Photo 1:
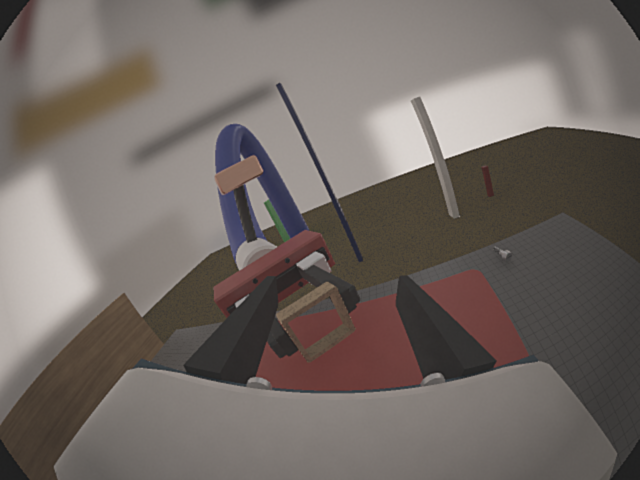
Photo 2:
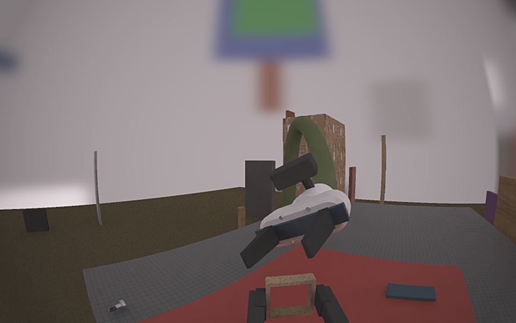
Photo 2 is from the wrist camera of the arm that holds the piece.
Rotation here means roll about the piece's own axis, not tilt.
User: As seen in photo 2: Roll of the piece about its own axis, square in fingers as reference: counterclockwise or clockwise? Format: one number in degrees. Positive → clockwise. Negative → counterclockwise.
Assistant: -2

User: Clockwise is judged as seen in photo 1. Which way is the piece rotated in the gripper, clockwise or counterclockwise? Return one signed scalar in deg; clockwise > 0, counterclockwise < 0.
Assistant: +2
